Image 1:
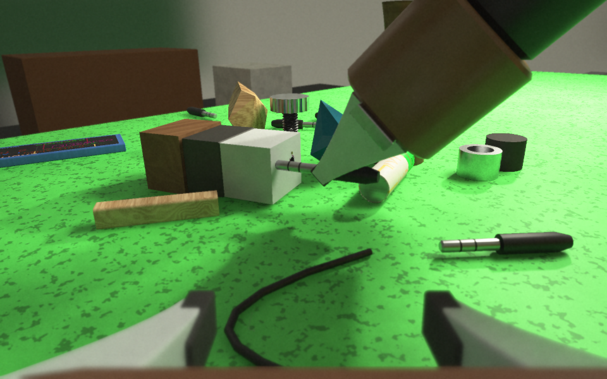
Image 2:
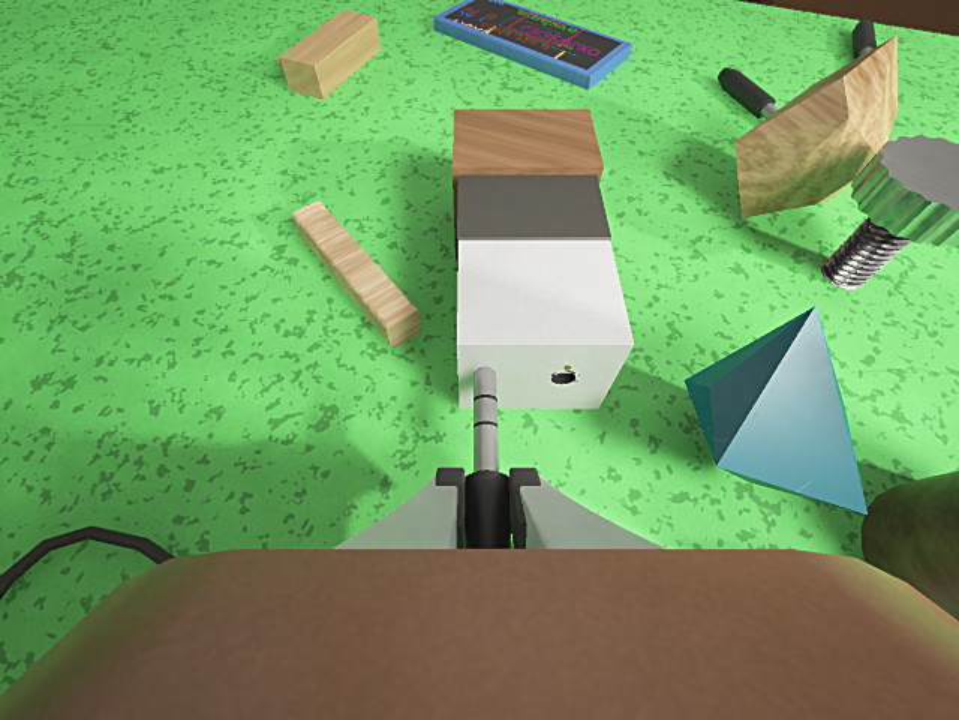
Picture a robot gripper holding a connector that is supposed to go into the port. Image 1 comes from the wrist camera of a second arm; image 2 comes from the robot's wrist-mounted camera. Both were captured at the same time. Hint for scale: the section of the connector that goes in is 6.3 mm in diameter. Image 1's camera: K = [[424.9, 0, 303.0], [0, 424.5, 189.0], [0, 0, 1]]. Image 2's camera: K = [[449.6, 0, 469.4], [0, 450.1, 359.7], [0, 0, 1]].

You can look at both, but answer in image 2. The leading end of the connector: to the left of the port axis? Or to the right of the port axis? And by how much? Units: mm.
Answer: Left, 21.8 mm

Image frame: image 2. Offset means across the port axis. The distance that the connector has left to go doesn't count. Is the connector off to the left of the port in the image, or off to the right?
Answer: It's off to the left.

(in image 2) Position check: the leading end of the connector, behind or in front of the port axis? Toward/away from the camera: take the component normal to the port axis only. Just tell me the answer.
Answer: In front

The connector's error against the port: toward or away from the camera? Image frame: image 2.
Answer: Toward
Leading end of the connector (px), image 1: (276, 164)
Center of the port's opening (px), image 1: (291, 161)
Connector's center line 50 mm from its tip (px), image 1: (351, 173)
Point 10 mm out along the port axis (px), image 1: (305, 163)
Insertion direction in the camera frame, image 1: [-0.91, -0.13, 0.39]
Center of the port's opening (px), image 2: (563, 378)
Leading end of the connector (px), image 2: (484, 370)
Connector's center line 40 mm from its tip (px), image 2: (487, 520)
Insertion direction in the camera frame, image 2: [0.00, -0.85, 0.53]
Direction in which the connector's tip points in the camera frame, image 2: [0.00, -0.85, 0.53]
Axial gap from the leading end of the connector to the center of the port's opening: 0.1 mm
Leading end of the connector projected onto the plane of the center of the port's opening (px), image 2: (484, 370)
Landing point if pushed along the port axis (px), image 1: (276, 164)

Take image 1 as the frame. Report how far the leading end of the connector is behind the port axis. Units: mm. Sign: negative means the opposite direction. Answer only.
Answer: -23.0

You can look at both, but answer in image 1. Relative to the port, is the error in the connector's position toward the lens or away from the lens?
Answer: Toward the lens
